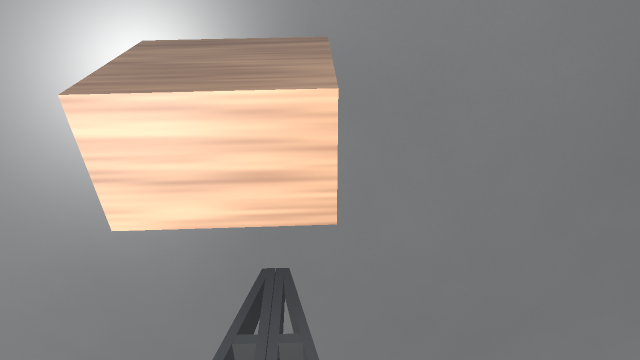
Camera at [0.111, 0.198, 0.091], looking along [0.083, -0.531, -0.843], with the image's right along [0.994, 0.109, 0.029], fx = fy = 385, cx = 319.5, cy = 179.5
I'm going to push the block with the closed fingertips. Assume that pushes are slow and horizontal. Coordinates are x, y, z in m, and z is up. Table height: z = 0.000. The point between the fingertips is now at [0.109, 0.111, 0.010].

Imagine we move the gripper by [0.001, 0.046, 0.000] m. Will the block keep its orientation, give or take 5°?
No.
